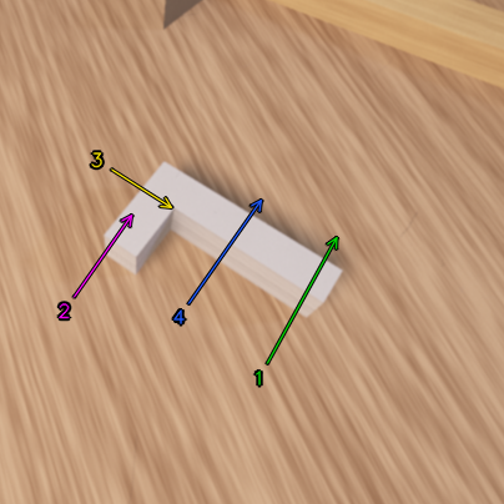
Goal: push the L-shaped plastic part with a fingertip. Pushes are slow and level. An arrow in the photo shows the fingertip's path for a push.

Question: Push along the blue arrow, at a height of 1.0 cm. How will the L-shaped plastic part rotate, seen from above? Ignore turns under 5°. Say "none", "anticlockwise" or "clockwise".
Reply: anticlockwise
